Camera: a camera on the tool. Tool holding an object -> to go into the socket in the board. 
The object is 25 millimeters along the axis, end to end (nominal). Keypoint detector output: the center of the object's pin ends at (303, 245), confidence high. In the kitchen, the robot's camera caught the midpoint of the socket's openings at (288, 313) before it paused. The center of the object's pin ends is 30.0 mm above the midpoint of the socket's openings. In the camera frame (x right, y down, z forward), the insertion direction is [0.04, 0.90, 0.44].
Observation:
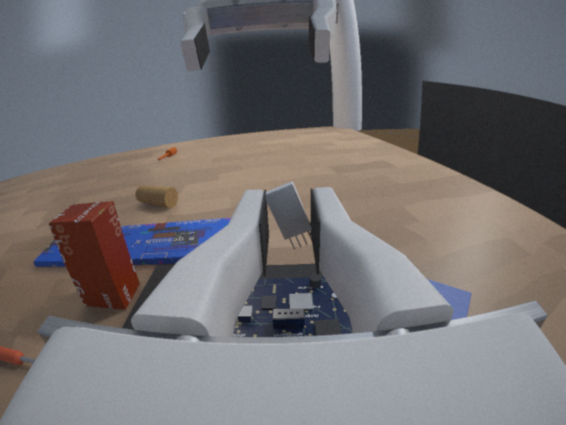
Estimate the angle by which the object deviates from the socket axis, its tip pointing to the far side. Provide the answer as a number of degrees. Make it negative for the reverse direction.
-3

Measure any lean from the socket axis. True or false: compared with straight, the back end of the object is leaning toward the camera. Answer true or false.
false

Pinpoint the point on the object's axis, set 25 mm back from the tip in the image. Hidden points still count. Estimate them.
(278, 189)

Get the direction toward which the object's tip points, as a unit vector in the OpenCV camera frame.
[0.39, 0.85, 0.35]

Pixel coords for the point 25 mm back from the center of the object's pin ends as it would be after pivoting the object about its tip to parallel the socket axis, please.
(303, 185)

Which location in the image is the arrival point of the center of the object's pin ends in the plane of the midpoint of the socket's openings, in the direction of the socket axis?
(303, 301)

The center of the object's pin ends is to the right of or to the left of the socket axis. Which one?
right

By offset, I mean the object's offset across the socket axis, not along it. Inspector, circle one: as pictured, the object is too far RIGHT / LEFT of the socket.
Right

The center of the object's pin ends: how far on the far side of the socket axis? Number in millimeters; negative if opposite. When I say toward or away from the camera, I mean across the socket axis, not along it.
6.9

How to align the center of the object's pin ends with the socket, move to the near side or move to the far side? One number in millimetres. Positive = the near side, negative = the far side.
6.9

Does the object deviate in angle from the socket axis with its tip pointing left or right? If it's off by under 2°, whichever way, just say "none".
right

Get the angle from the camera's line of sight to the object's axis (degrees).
62°
